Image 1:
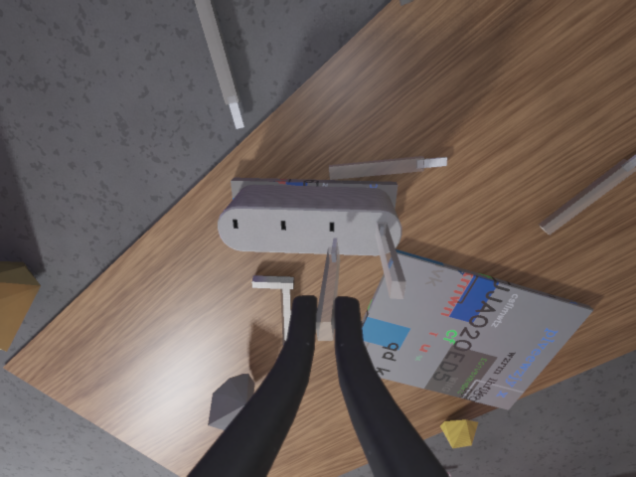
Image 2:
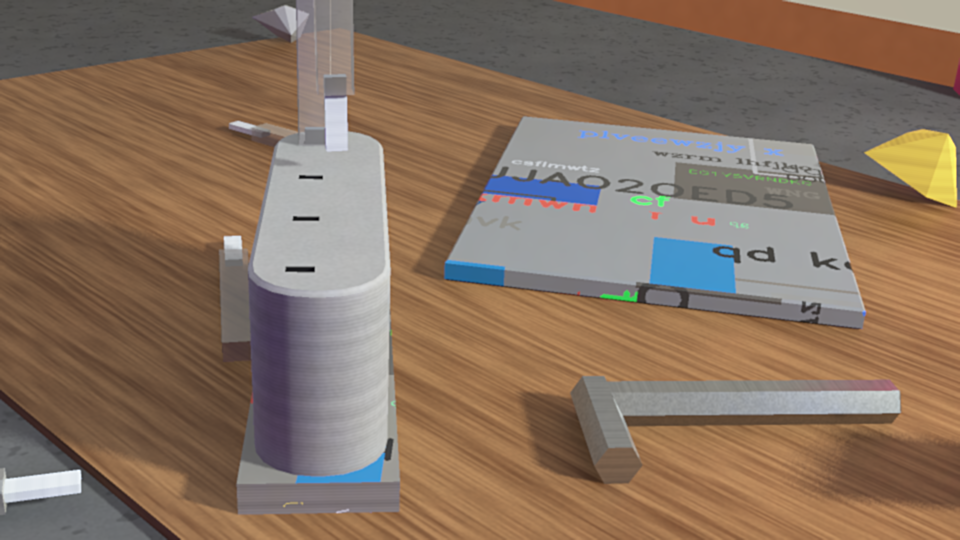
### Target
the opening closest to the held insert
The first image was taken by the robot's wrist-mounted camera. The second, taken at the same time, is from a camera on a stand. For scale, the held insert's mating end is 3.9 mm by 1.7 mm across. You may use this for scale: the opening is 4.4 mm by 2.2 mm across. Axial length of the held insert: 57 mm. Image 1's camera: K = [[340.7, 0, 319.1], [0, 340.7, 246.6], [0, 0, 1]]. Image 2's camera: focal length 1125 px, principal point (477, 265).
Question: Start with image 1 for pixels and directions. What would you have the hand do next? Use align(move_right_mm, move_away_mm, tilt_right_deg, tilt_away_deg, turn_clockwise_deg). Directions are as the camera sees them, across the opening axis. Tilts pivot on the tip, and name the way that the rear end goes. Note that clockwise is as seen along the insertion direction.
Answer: align(-1.7, -4.7, 3, 1, 7)

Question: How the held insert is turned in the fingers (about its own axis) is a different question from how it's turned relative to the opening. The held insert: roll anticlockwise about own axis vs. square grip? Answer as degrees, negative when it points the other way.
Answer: 7
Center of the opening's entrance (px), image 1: (331, 227)
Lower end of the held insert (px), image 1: (335, 242)
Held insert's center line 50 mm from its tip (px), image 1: (326, 315)
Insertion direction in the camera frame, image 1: [0.05, -0.46, 0.89]
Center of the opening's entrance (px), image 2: (310, 177)
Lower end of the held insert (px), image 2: (336, 149)
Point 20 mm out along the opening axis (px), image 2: (309, 70)
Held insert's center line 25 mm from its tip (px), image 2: (333, 15)
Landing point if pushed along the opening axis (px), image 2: (336, 174)
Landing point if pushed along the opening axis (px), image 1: (335, 237)

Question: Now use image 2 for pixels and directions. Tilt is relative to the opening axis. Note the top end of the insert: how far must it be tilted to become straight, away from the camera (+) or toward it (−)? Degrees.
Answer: 3°

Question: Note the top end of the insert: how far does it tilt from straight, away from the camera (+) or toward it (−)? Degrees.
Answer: -3°
